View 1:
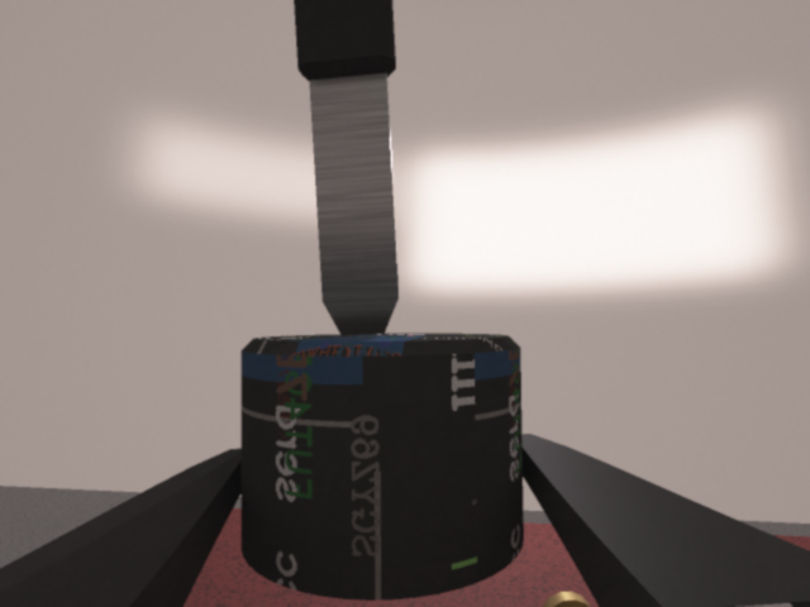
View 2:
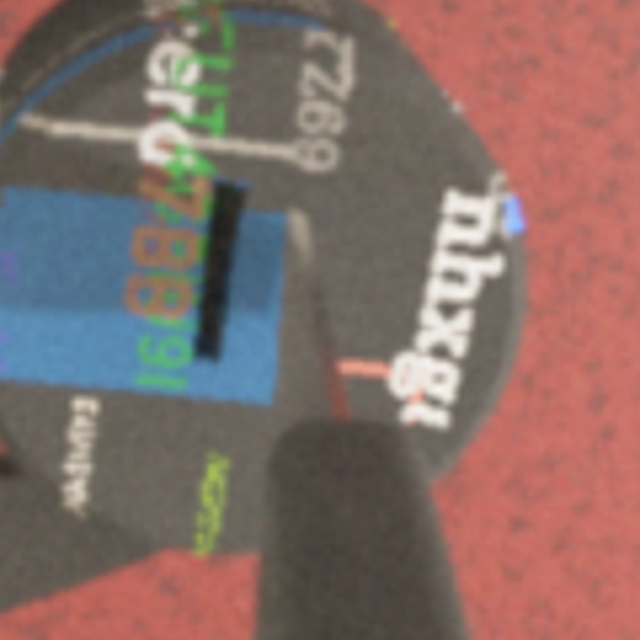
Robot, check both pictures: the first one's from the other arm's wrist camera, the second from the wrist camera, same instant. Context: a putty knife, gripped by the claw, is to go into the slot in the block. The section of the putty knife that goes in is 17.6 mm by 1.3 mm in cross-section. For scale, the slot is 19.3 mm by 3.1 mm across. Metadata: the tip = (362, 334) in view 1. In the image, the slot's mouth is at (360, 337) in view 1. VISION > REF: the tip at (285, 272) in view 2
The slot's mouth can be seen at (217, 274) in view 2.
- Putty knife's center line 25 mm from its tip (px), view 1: (356, 224)
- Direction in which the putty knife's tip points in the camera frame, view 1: [0.06, 1.00, 0.03]
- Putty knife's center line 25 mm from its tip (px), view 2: (302, 368)
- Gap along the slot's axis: 0.0004 m
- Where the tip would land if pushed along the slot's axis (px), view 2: (285, 271)
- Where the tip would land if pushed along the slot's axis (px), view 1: (362, 336)
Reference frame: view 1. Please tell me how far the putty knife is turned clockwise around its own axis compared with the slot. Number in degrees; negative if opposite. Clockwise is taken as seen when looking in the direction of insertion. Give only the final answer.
-4.5
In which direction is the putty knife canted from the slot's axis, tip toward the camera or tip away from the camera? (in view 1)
Away
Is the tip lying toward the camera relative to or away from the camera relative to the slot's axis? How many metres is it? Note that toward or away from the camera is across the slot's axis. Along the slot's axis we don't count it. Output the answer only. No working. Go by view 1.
0.0067 m away
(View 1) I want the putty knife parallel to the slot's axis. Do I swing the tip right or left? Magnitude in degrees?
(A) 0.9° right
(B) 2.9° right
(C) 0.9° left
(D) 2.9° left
D
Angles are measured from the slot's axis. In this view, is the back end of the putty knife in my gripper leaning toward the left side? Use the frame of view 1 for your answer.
Yes
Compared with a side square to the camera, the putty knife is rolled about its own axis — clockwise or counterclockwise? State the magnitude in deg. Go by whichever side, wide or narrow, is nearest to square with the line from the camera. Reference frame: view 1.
10.4° clockwise
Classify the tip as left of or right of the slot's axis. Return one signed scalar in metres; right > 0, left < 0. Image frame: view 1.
0.0006
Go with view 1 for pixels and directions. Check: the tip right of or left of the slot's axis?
Right
